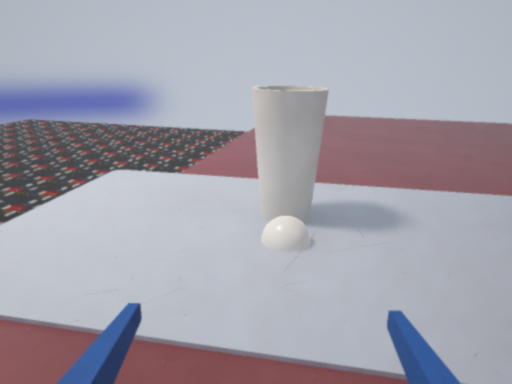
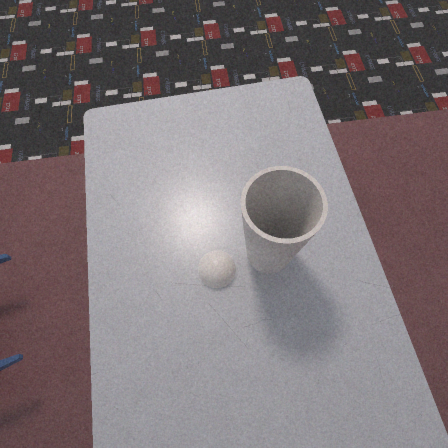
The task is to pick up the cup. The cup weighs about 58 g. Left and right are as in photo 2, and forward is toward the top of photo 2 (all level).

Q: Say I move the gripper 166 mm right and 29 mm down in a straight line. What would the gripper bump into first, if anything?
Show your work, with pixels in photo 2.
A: Path of the gripper's tip: (14, 303) to (220, 309)
Height above the table: 51 mm to 21 mm
After 134 mm, the body of the gripper hits the table at (54, 361).
Answer: The table
